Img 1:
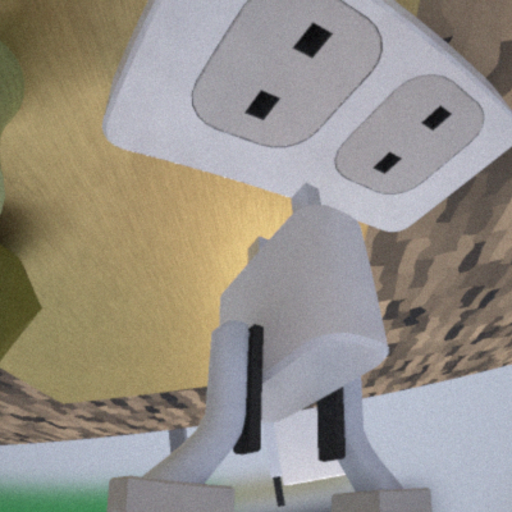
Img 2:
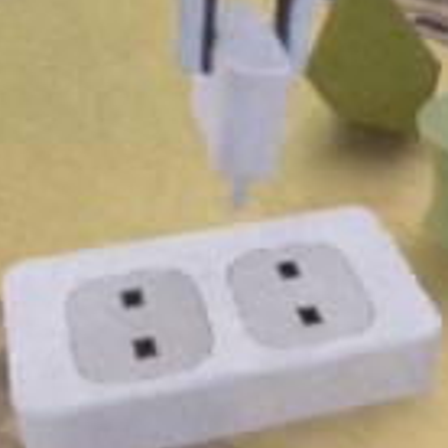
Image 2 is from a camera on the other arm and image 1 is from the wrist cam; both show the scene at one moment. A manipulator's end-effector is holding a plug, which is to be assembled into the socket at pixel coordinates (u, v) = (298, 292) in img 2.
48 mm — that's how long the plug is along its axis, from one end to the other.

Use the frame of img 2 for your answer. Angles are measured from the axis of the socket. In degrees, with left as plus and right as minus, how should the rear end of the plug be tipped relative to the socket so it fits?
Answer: +9°
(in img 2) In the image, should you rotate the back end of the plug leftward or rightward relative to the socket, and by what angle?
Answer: Leftward, 9°
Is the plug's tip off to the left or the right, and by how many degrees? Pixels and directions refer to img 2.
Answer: The left, 9°
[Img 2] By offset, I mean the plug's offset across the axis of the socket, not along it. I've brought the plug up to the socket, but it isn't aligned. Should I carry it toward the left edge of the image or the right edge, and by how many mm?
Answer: The right edge, 20 mm
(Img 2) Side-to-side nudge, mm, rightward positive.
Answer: 20 mm
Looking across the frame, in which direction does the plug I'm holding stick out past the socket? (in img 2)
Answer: To the left.
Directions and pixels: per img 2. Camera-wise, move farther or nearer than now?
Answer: Nearer
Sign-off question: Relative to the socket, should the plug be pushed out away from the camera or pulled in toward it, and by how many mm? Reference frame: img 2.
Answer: In toward the camera, 25 mm
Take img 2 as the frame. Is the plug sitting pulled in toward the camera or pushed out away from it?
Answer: Pushed out away from the camera, 25 mm.
